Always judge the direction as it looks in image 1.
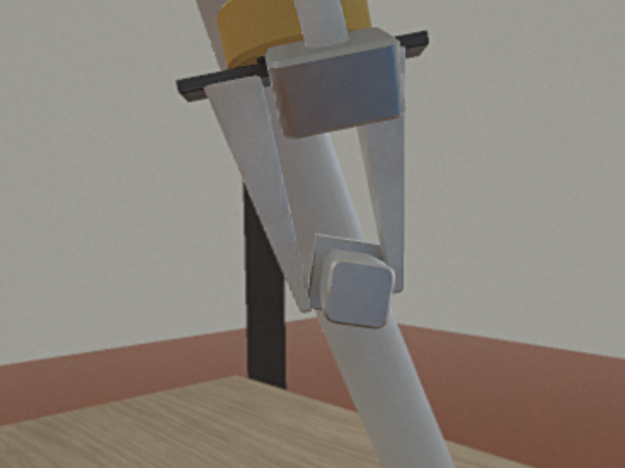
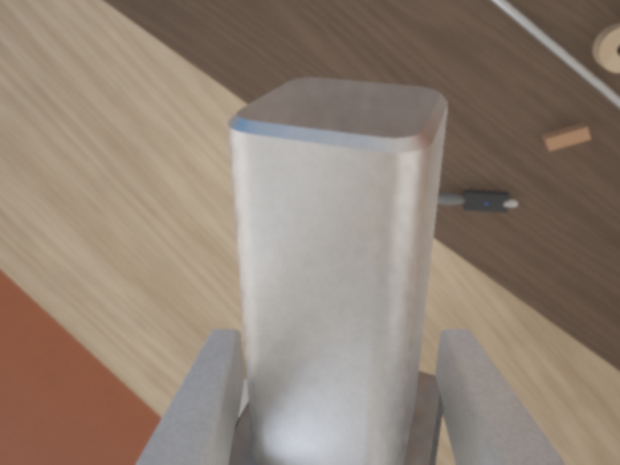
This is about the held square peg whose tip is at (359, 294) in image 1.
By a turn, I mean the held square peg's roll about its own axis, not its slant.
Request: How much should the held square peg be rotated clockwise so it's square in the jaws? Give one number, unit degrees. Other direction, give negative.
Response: -20.6
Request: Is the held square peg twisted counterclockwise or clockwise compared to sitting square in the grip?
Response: clockwise
